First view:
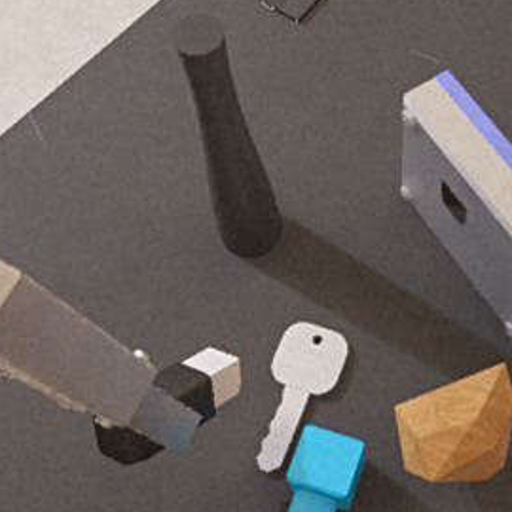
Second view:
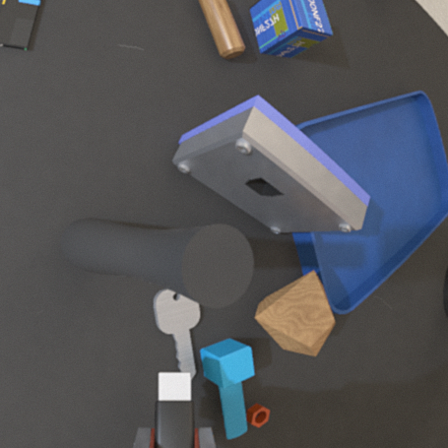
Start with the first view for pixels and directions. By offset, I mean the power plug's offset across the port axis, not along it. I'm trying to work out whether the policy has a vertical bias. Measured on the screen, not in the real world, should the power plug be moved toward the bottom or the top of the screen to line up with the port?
Top
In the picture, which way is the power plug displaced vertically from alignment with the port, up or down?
Down
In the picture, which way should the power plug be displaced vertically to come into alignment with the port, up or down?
Up
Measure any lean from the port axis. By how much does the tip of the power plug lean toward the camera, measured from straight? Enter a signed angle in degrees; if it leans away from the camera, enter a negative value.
-32°
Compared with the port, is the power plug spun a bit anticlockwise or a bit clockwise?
anticlockwise
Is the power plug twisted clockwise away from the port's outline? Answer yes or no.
No
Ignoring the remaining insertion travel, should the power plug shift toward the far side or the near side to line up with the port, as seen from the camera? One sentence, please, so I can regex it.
It should shift toward the near side.
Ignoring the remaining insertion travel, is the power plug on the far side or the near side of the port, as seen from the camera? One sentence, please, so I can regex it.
It is on the far side.
